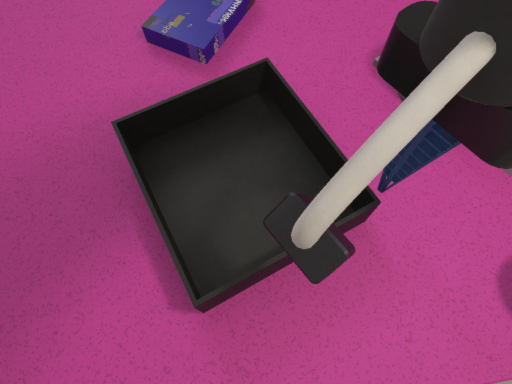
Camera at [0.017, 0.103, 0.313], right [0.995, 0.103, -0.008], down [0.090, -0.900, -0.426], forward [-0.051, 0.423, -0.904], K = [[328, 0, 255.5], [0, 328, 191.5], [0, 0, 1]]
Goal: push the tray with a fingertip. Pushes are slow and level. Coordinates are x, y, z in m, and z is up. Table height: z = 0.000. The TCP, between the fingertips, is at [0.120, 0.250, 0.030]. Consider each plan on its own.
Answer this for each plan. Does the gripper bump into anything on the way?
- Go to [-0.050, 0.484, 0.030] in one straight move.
No.
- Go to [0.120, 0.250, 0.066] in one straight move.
No.
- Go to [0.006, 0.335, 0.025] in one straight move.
Yes.
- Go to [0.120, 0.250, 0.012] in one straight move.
No.
